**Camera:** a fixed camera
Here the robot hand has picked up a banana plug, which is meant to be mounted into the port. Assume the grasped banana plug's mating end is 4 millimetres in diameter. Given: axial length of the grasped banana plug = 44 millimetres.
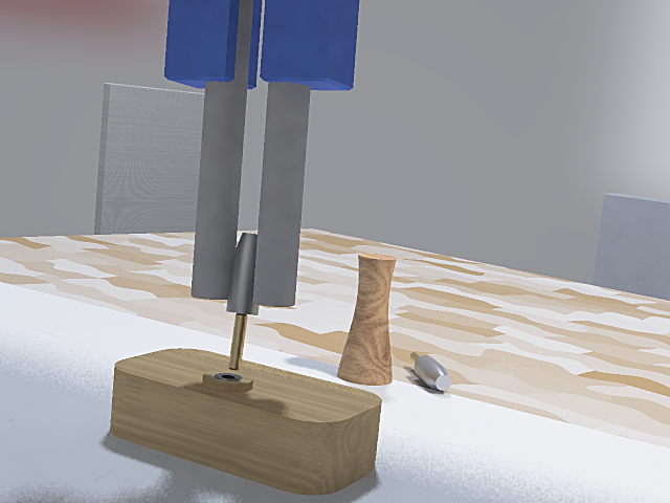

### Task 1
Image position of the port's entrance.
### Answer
(228, 377)

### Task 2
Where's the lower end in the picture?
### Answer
(234, 369)

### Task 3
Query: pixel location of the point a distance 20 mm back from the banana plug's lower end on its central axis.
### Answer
(242, 307)

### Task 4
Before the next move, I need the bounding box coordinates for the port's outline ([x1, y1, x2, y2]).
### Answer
[221, 375, 235, 378]

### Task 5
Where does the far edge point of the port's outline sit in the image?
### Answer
(228, 375)

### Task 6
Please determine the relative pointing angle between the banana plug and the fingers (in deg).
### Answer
6

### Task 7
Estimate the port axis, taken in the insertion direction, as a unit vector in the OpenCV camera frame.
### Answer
[-0.10, 0.99, 0.13]

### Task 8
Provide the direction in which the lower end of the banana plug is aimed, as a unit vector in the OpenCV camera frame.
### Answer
[-0.13, 0.99, -0.07]

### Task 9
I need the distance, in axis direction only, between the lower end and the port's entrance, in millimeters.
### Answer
2.8

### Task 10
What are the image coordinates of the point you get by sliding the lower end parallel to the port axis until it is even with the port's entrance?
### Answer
(233, 378)

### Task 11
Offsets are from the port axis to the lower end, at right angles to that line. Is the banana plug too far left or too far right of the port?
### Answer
right

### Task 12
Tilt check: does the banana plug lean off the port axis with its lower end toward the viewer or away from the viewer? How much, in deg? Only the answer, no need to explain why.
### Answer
11° toward

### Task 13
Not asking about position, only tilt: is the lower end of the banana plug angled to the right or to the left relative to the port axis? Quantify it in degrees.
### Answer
3° left

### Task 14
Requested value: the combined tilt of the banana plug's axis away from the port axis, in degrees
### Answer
12
